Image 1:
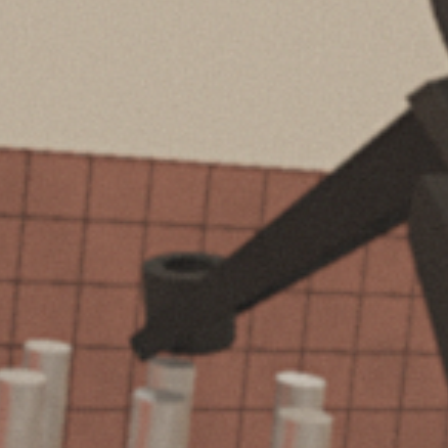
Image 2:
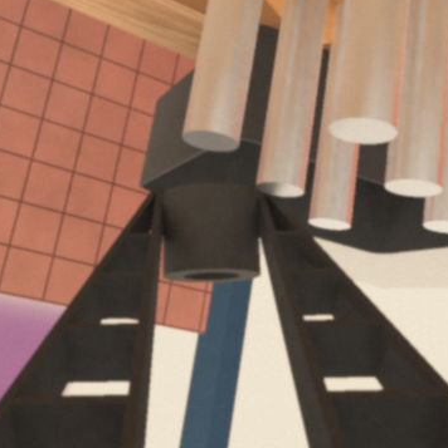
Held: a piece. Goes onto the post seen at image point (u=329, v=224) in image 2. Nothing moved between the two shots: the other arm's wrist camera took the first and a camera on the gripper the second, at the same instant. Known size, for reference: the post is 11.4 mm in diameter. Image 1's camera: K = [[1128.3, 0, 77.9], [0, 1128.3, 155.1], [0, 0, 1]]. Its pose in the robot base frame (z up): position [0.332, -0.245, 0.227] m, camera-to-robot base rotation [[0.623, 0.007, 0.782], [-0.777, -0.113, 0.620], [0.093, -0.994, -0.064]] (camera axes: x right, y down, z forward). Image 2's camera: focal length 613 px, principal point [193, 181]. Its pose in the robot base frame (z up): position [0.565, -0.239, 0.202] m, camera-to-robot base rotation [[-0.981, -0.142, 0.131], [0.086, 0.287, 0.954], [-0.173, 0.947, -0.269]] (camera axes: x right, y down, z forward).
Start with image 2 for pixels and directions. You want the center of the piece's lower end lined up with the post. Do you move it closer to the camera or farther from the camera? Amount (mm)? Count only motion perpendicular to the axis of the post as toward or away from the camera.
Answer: Farther, 21 mm

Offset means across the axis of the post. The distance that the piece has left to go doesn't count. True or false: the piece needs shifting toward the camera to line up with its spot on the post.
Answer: False

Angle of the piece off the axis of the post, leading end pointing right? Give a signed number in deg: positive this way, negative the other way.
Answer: -11

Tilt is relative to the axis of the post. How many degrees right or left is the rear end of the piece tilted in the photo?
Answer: 11° right.

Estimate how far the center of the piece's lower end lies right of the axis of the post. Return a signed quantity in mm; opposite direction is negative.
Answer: -32
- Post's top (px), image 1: [48, 346]
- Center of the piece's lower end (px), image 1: [189, 339]
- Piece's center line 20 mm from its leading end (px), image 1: [188, 266]
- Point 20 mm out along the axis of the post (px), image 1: [55, 267]
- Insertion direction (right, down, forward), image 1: [-0.09, 0.99, 0.06]
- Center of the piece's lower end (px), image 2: [209, 195]
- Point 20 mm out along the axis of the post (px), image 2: [321, 295]
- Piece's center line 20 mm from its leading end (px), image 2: [211, 274]
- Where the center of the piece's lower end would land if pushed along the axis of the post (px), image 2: [211, 186]
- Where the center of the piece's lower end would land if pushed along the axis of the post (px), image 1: [188, 348]
